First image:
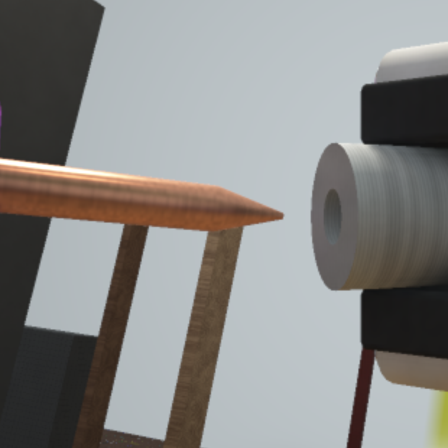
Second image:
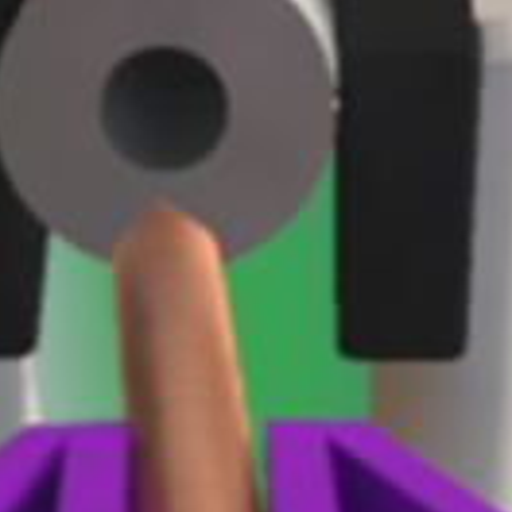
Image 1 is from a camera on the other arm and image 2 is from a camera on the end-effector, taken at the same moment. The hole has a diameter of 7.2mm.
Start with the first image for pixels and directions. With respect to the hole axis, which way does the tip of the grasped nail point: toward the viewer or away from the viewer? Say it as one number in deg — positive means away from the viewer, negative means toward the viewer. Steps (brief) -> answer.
If it were straight, the grasped nail would be seen about 76° from end-on
It's seen about 71° from end-on
Its tail end leans 76 - 71 = 5° toward the viewer, so its tip points away from the viewer
=> 5

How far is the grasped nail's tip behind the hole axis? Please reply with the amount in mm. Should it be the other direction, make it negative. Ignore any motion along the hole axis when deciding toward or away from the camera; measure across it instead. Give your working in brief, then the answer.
The first image: tip at [282, 216], hole at [332, 216]
The second image: tip at [157, 207], hole at [163, 109]
Let g be the gap along the axis, d the offset away from the first image's camera, and s the offset downward in the first image
s ≈ -0.1 mm
In the first image it looks 5.8 mm out along the axis: 0.95 g + 0.31 d = 5.8
In the second image it looks 5.1 mm out along the axis: 0.25 g - 0.94 d + 0.23 s = 5.1
Solving: g = 7.3 mm, d = -3.5 mm
=> -3.5
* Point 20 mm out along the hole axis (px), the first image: [164, 216]
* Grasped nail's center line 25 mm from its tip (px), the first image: [40, 189]
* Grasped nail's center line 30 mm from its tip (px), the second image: [189, 462]
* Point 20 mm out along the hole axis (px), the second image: [138, 212]
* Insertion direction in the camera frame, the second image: [0.04, -0.17, 0.98]
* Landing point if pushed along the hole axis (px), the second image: [166, 169]
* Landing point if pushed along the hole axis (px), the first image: [341, 216]
